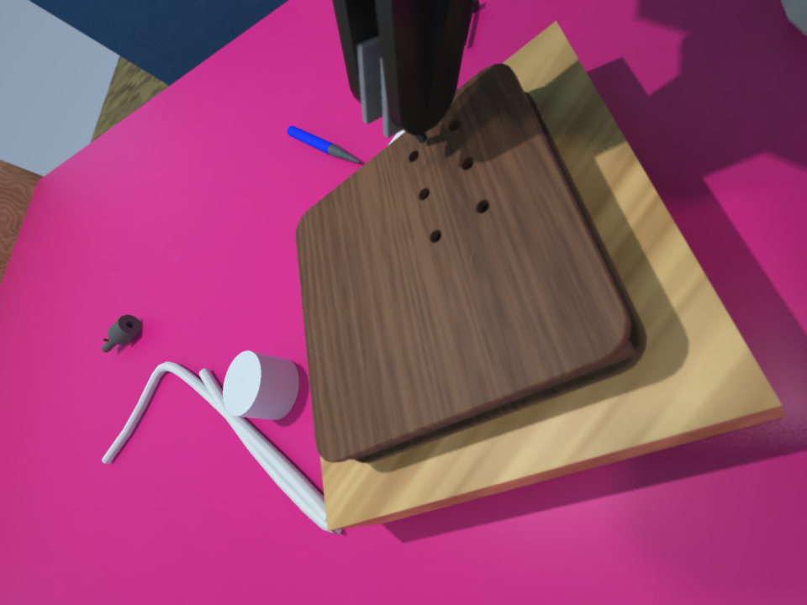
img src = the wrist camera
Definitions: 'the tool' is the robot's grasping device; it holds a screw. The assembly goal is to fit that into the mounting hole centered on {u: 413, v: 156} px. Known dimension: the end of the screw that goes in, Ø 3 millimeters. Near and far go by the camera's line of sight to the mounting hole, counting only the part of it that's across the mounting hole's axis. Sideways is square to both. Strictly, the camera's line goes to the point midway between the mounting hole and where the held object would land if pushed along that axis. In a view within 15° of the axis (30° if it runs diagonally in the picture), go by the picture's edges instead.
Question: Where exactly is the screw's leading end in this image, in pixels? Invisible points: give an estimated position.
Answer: [422, 139]
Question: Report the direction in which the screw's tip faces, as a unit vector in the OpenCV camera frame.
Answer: [0.35, 0.23, 0.91]
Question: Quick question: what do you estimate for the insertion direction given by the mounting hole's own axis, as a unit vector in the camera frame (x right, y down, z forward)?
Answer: [0.63, 0.26, 0.73]
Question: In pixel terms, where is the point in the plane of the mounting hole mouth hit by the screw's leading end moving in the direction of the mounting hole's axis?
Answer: [426, 142]
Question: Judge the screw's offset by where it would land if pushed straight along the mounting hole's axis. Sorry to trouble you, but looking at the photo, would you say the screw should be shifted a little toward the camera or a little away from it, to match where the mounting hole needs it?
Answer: away
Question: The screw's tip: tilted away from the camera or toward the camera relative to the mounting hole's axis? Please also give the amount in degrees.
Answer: Unclear from this view: probably between 4° toward and 28° away. A closer look or another angle would help.
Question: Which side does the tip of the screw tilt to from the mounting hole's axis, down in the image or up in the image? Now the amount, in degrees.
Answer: Unclear from this view: probably between 12° up and 20° down. I'd look again from closer, or from another side.
